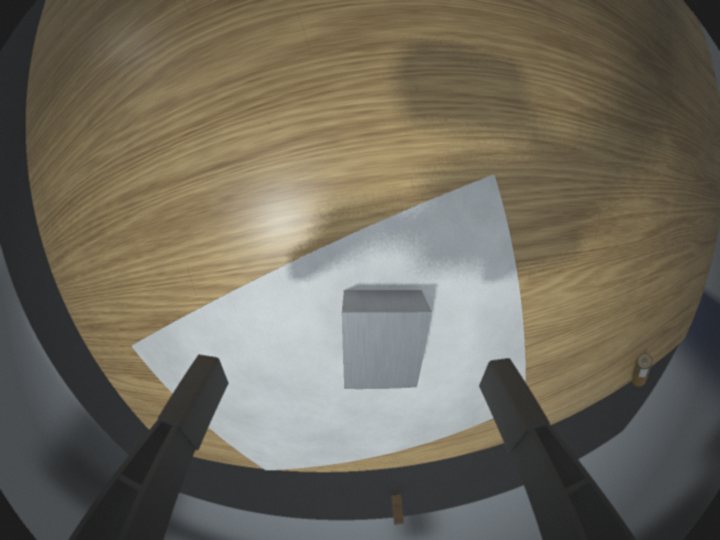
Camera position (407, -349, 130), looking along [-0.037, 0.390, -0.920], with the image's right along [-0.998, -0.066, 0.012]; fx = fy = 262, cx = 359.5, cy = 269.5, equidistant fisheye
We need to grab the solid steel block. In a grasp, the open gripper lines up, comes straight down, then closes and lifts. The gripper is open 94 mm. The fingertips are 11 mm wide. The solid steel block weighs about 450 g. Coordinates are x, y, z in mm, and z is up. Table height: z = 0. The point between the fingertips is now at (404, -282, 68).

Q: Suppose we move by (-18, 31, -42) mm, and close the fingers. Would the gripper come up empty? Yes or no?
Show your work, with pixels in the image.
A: Open fingertips: (297, 361) and (465, 359)
Their height above the table: 26 mm
Way in: clear.
Between the pads: nothing. They close 2 mm short of it.
Answer: Yes
